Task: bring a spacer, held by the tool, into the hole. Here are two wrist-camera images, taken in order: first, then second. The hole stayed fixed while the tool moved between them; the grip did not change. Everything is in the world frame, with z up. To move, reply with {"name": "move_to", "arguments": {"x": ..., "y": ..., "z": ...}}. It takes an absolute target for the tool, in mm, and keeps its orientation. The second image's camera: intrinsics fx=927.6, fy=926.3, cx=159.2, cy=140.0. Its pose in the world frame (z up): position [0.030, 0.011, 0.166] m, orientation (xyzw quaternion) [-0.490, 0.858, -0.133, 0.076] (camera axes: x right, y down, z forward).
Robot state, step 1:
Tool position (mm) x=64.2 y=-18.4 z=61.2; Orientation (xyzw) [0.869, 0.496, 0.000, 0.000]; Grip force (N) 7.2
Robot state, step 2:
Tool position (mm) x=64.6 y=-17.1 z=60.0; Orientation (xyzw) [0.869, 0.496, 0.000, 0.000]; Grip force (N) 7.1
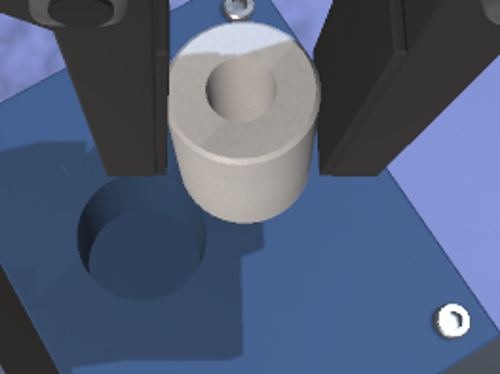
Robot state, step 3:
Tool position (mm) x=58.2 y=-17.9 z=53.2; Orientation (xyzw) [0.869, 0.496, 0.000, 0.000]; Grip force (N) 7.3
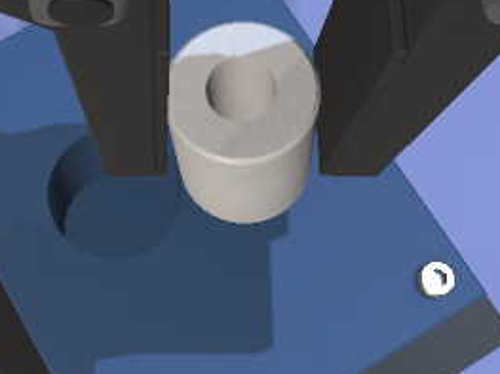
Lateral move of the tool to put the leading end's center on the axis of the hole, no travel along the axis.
{"name": "move_to", "arguments": {"x": 64.3, "y": 0.9, "z": 53.2}}

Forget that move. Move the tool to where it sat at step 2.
{"name": "move_to", "arguments": {"x": 64.6, "y": -17.1, "z": 60.0}}
